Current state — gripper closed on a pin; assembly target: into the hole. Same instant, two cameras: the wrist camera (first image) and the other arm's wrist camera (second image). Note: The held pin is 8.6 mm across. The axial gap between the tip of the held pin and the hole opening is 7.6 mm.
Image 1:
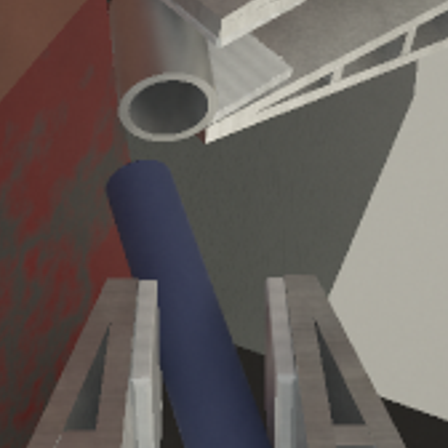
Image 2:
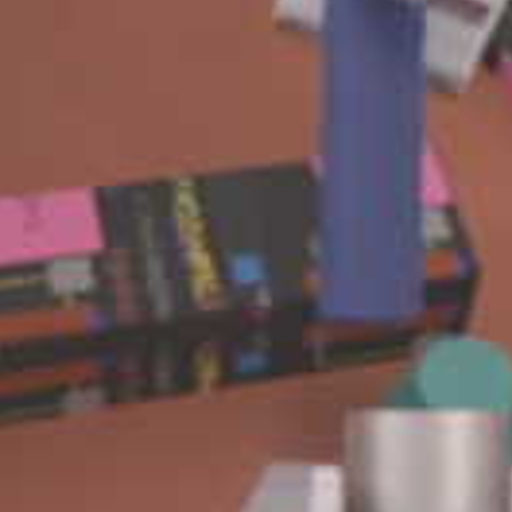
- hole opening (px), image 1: [168, 108]
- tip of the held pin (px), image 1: [137, 179]
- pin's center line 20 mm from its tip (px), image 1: [181, 310]
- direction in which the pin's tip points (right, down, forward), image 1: [-0.30, -0.67, 0.68]
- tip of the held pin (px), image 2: [369, 320]
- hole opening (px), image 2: [426, 412]
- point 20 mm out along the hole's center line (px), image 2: [426, 163]
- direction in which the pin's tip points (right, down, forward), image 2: [-0.02, 1.00, -0.02]
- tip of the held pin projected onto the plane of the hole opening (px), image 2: [368, 413]
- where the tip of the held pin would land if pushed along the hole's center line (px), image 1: [132, 134]
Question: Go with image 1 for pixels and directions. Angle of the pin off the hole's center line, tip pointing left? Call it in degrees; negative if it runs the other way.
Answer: 10
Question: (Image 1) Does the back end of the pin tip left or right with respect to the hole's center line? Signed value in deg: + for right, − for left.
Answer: 10
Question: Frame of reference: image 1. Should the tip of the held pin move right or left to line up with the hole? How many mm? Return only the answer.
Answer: 5.1 mm right
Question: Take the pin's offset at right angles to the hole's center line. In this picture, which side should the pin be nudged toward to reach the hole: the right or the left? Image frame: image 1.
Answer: It should be nudged toward the right.
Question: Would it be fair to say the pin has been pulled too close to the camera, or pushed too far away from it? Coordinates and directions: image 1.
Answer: pushed
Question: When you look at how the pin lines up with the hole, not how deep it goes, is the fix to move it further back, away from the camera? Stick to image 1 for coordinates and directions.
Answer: No
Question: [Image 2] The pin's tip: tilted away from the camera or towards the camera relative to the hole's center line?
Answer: away
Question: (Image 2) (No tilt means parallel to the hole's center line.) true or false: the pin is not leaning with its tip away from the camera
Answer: false
